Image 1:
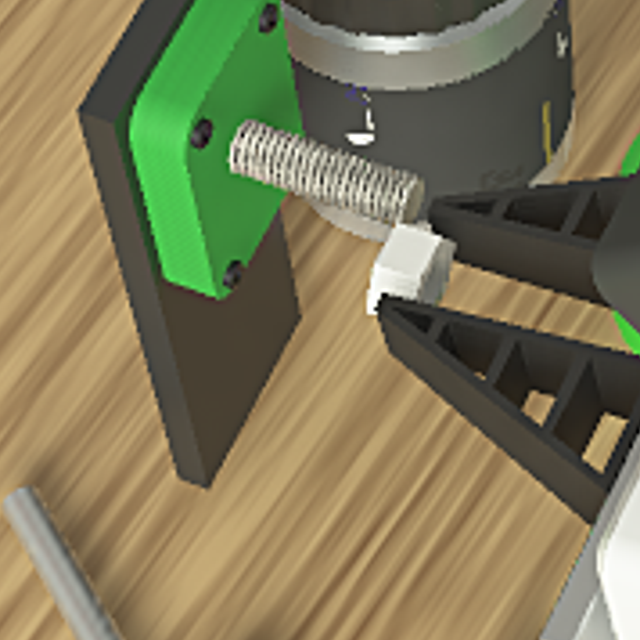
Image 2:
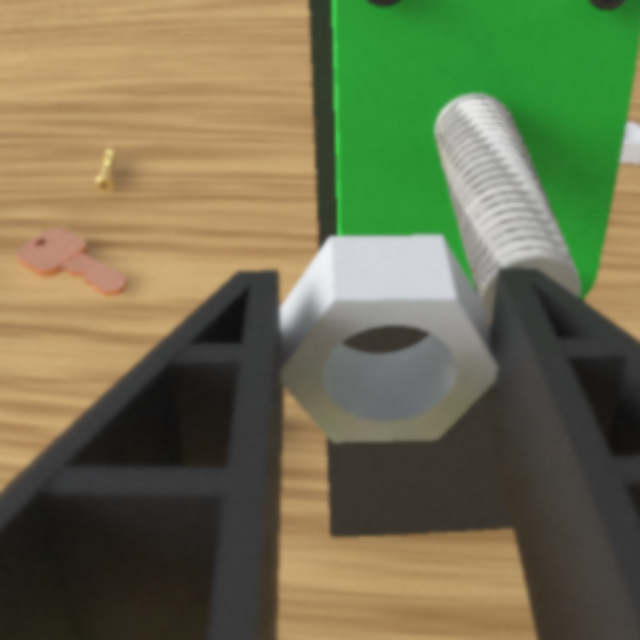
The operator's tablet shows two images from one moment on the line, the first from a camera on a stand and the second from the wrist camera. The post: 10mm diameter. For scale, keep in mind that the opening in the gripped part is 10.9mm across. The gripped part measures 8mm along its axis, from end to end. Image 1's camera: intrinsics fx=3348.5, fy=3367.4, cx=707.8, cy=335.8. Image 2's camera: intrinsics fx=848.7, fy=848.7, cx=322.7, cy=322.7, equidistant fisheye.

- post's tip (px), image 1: [413, 204]
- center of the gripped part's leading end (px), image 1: [388, 268]
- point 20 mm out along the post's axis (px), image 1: [518, 240]
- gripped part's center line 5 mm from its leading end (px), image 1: [414, 278]
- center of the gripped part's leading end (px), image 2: [382, 308]
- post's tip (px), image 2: [531, 297]
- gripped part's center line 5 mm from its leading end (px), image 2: [386, 346]
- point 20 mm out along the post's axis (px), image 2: [581, 464]
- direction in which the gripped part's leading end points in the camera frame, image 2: [-0.02, -0.65, 0.76]
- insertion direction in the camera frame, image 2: [-0.02, -0.65, 0.76]
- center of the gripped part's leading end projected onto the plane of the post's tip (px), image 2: [381, 296]
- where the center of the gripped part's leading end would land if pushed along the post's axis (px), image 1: [379, 265]
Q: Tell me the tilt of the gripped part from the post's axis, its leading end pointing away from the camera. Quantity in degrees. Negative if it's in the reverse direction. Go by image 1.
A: 0
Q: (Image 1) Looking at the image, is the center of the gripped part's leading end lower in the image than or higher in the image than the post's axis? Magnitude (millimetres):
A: 11.8 mm lower
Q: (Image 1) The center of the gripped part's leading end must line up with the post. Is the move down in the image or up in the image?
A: up
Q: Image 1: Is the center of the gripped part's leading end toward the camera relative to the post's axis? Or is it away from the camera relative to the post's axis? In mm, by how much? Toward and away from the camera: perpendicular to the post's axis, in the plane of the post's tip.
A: 7.3 mm toward
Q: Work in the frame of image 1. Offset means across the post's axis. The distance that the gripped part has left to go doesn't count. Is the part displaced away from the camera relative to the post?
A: No
